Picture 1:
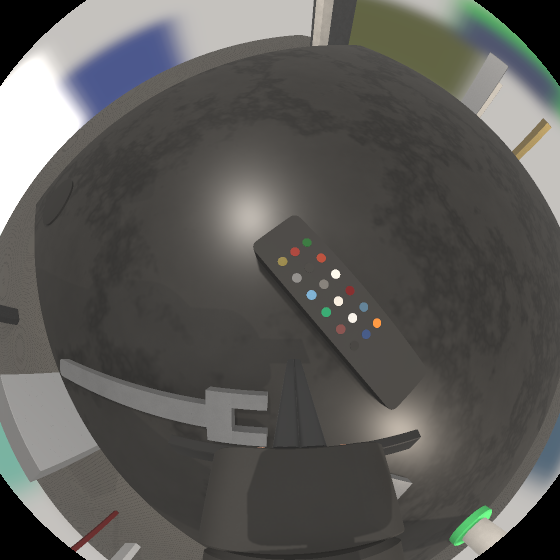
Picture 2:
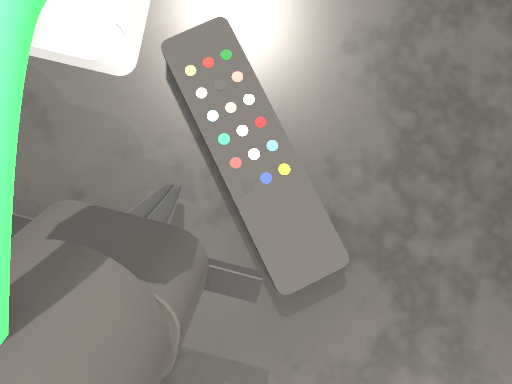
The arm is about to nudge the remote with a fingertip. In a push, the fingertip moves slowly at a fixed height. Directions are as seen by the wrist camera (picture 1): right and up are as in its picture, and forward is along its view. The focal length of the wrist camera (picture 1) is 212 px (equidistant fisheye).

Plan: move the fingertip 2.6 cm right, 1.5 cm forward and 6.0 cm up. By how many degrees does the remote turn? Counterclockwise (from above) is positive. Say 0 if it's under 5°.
-22

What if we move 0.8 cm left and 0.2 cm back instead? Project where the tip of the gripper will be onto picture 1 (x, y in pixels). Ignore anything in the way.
[283, 362]

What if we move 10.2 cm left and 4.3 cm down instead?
[170, 399]
